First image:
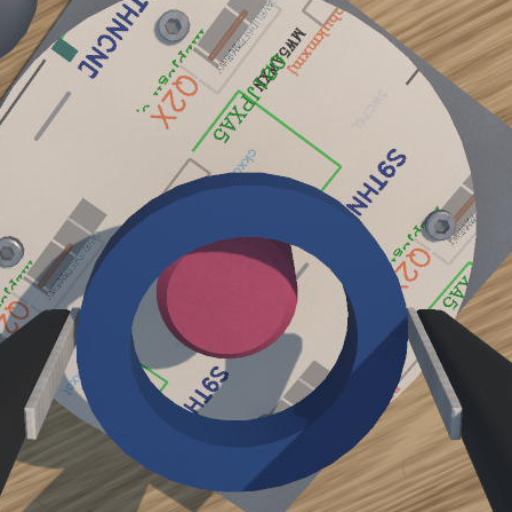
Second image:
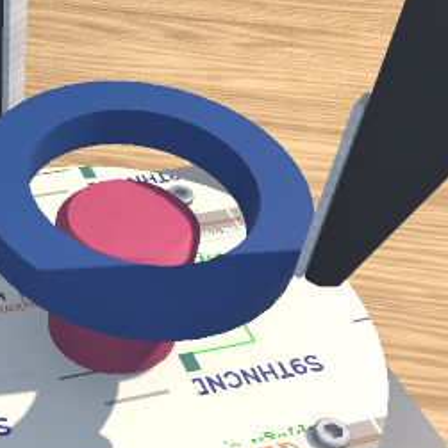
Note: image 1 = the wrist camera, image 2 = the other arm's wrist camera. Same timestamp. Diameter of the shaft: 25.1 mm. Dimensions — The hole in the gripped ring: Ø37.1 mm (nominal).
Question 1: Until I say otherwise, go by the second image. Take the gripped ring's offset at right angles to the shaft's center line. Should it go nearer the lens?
No

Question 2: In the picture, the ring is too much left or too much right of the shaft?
Too much right

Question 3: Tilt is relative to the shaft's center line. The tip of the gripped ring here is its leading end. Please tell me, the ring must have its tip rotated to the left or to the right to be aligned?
To the right.

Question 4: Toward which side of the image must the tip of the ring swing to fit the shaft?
Right

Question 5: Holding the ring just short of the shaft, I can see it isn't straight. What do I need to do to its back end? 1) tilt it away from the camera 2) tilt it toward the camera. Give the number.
1

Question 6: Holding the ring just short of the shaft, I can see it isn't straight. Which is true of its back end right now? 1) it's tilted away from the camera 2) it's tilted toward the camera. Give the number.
2
